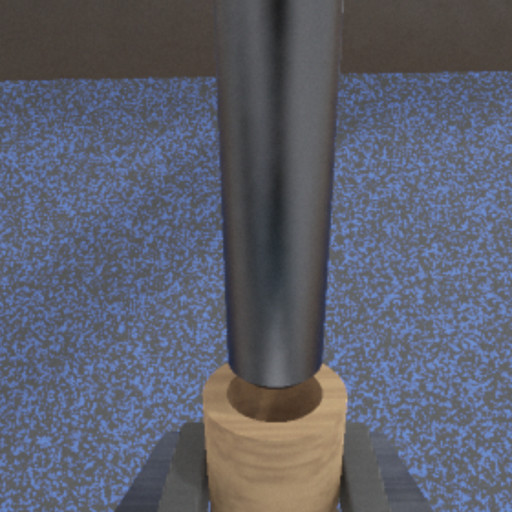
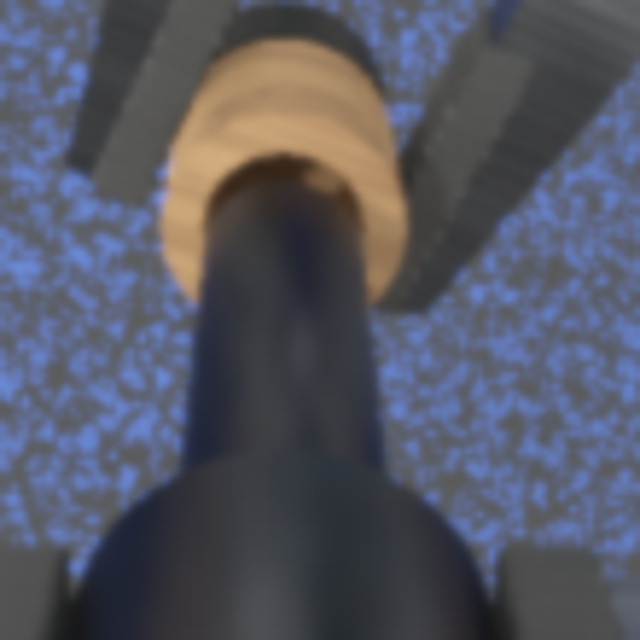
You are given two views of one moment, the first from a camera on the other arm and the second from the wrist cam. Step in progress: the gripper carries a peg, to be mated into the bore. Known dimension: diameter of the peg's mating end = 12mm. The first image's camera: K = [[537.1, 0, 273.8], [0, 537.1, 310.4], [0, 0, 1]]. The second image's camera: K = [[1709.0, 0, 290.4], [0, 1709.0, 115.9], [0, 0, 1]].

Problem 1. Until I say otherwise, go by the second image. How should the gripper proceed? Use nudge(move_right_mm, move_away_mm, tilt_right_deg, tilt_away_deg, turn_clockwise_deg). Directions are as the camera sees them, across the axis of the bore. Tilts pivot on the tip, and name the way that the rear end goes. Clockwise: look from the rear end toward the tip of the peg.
nudge(0.0, 0.0, 0, 0, 0)
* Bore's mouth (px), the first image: (274, 391)
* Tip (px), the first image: (275, 369)
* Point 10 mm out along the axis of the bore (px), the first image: (275, 325)
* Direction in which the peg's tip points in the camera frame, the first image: [-0.01, 0.88, 0.47]
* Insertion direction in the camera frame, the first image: [-0.01, 0.88, 0.47]
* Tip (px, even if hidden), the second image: (283, 246)
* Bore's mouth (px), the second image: (283, 228)
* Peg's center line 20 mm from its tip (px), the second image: (283, 371)
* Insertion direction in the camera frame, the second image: [0.00, -0.33, 0.94]
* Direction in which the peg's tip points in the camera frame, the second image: [0.00, -0.33, 0.95]
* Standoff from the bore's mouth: 3 mm
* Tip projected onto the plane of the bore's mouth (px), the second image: (283, 229)
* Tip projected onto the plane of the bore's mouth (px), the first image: (274, 391)
